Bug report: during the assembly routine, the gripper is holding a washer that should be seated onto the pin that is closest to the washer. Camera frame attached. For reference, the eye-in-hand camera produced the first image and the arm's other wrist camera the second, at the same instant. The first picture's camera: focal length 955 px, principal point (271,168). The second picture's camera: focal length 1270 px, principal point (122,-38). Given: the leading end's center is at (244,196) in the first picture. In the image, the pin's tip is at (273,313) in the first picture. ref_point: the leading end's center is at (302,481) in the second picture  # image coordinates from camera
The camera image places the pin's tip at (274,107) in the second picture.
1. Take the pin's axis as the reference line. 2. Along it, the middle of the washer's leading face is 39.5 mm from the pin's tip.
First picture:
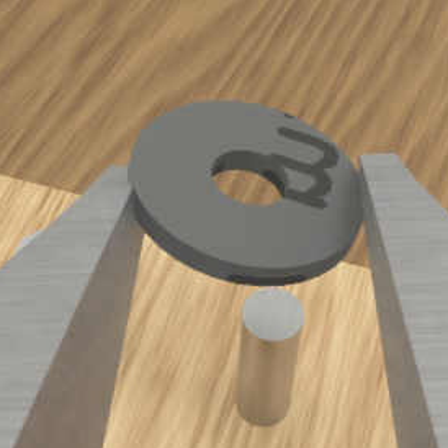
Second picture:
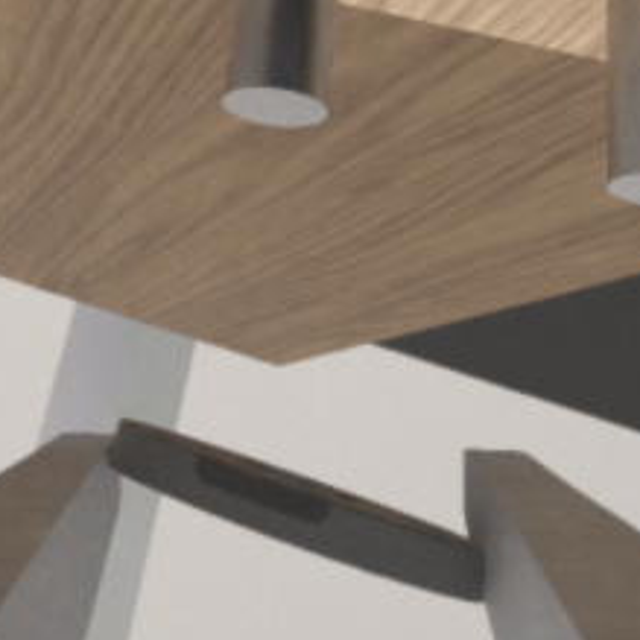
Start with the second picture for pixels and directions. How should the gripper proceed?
Swing the washer's back end 9.8° right and 7.4° to the near side, pivoting on its leading end. Shift the washer 7 mm left and 4 mm to the far side. Then guide it straight on.
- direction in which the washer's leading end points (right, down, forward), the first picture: [-0.23, 0.73, 0.64]
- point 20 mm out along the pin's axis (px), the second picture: (254,281)
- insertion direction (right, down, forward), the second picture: [0.16, -0.88, 0.44]
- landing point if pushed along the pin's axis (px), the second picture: (338,103)
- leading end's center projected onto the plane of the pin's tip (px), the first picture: (236,328)
